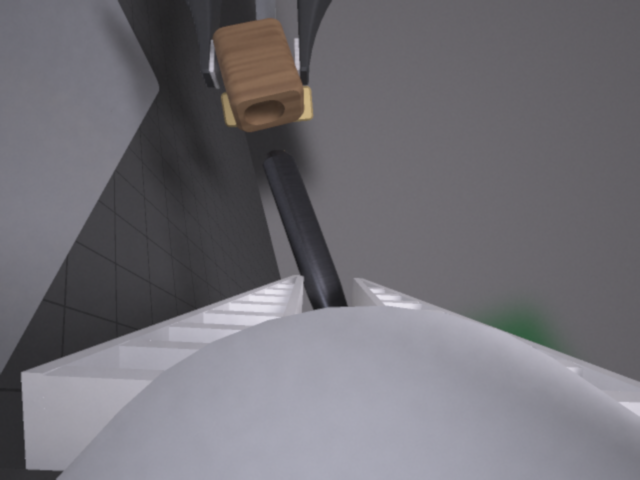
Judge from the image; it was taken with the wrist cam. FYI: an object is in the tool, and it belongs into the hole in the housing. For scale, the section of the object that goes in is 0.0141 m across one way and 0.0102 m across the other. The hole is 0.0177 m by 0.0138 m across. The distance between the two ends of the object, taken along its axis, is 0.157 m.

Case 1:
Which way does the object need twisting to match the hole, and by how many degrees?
Counterclockwise, 29.1°
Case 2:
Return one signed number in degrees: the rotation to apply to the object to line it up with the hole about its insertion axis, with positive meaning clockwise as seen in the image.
-29.1
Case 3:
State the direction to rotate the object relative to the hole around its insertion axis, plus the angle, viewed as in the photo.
counterclockwise, 29.1°
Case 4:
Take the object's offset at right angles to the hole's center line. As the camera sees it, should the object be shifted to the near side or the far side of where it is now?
the near side
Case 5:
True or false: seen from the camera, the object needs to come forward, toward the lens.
True
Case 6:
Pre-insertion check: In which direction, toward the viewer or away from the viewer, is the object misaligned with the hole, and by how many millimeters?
Away from the viewer, 2.9 mm
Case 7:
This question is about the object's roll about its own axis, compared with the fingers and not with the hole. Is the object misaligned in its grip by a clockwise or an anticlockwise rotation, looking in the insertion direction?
Clockwise
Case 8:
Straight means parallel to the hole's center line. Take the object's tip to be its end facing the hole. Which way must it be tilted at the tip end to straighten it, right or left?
right
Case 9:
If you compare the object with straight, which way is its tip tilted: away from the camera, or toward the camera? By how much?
Toward the camera, 2.8 degrees
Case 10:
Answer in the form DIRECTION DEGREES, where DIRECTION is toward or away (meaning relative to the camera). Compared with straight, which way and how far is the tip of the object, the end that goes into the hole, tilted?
toward 2.8
